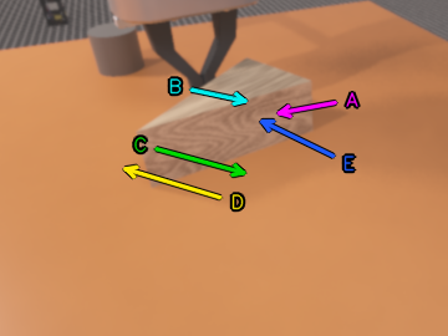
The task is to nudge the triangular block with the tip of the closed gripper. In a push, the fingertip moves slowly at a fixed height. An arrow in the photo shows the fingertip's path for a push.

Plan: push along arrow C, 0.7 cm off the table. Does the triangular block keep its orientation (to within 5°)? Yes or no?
No

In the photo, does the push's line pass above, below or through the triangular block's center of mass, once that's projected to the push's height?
Below it

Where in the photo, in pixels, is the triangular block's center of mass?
[241, 112]

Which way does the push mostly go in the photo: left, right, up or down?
right
